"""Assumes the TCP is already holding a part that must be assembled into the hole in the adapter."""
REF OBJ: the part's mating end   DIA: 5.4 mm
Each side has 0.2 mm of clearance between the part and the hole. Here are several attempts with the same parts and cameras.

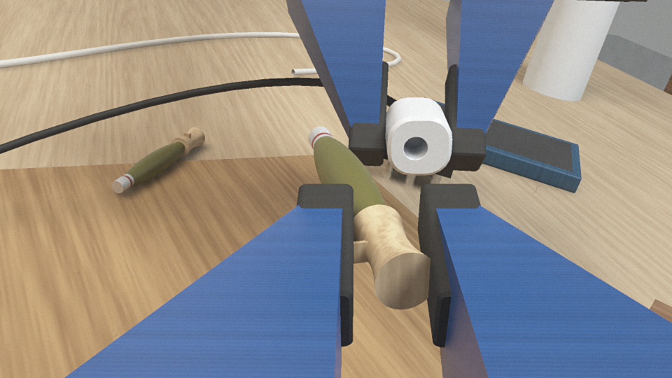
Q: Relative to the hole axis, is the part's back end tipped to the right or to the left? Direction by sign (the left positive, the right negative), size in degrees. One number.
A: -14

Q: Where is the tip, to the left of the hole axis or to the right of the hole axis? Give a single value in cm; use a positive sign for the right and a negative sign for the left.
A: -2.3

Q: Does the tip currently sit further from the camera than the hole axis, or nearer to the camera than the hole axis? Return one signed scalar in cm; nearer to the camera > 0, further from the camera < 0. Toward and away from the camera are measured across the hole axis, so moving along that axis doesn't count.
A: 0.5
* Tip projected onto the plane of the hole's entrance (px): [319, 135]
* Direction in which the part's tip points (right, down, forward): [-0.21, -0.40, 0.89]

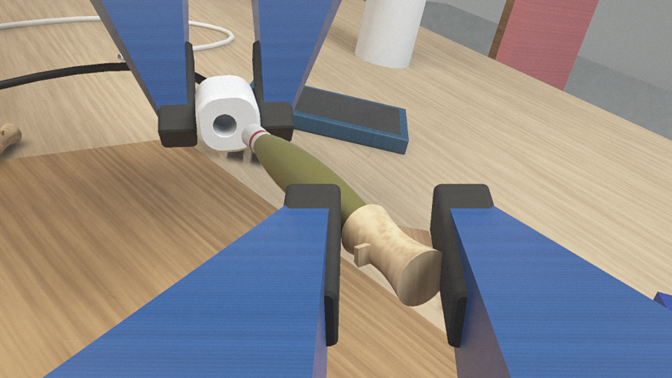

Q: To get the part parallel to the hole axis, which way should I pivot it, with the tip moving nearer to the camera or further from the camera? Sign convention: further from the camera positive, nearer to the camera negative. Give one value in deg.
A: 3

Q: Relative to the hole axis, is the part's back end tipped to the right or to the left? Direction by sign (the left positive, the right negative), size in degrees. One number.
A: -17

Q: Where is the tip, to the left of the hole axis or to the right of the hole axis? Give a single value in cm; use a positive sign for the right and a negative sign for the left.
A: 0.6

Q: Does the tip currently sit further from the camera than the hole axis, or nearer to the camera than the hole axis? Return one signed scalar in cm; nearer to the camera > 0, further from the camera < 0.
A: 0.1
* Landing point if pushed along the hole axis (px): [247, 118]
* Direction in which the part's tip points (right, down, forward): [-0.49, -0.40, 0.77]

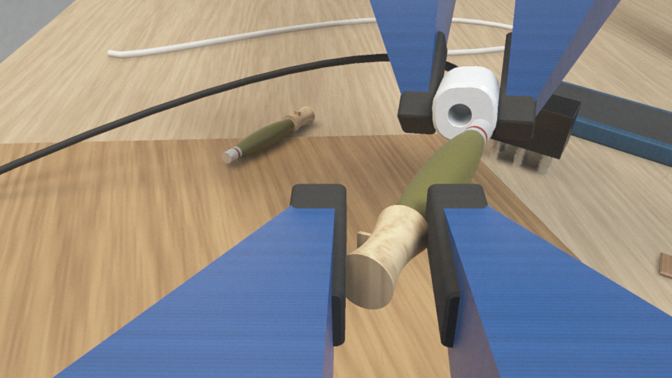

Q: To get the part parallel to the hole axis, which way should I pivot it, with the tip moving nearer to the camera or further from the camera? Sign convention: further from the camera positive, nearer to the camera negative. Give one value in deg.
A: 3

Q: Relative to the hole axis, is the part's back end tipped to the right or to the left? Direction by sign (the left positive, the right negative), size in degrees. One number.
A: 11

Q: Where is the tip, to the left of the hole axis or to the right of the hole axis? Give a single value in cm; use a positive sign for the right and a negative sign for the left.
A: 0.6
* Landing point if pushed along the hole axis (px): [483, 117]
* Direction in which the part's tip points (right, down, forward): [0.46, -0.42, 0.78]
